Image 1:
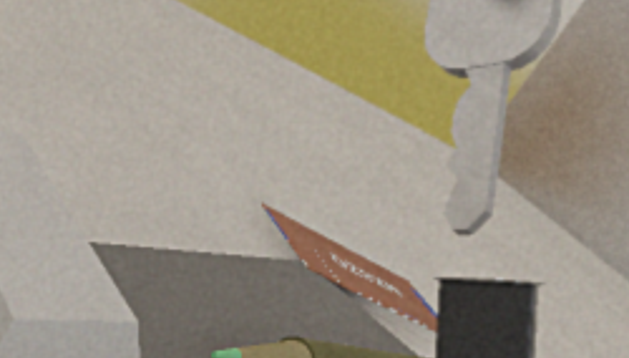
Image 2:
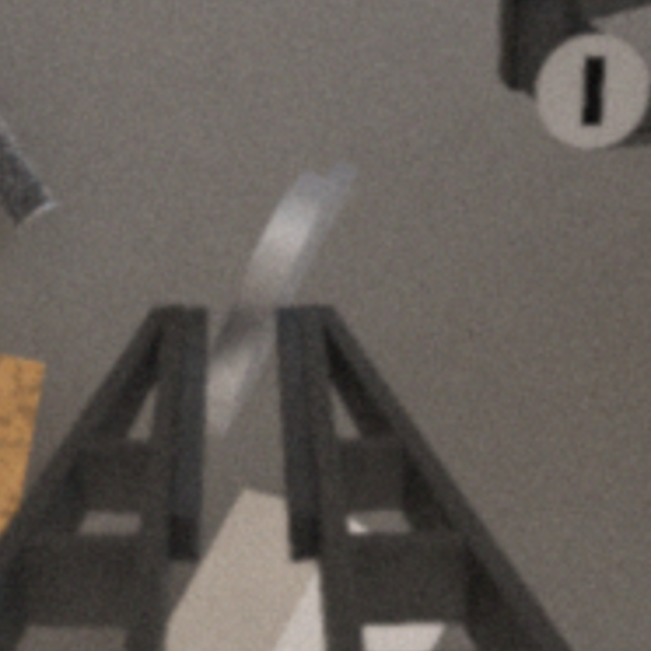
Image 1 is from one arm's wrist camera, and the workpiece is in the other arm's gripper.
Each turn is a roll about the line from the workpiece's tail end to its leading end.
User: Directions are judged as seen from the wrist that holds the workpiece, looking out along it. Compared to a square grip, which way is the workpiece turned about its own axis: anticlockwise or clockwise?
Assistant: clockwise

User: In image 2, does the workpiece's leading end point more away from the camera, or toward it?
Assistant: away

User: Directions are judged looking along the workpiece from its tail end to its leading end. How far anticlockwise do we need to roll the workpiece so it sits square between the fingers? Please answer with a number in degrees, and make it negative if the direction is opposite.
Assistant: 22

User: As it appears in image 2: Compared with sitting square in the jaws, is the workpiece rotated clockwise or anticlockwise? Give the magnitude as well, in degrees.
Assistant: 22° clockwise
